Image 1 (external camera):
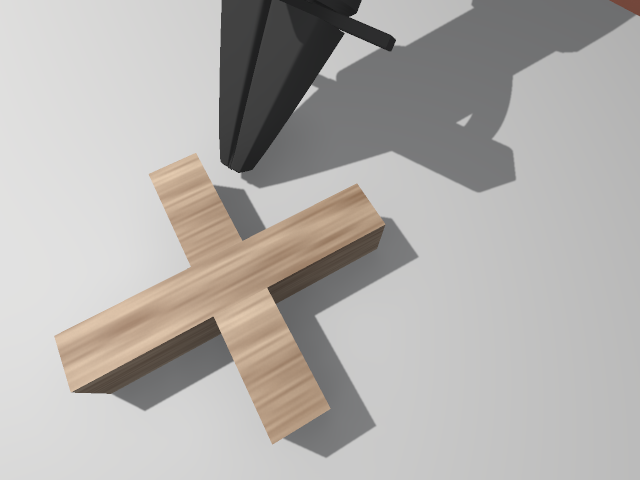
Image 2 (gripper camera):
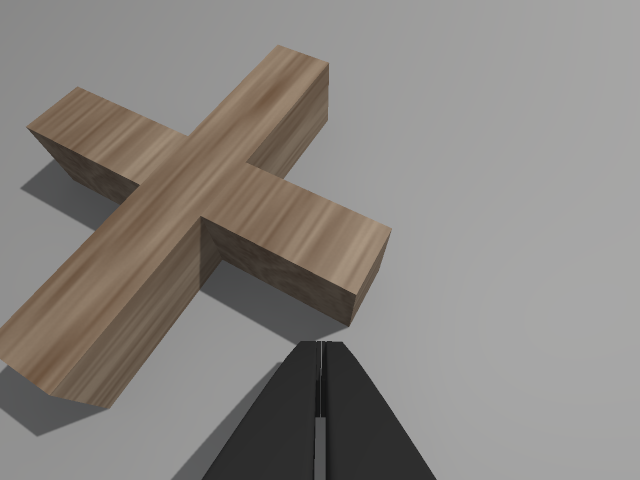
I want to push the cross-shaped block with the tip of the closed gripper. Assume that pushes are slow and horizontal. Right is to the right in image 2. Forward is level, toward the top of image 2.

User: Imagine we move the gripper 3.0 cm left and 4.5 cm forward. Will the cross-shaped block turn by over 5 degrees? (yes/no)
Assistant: yes
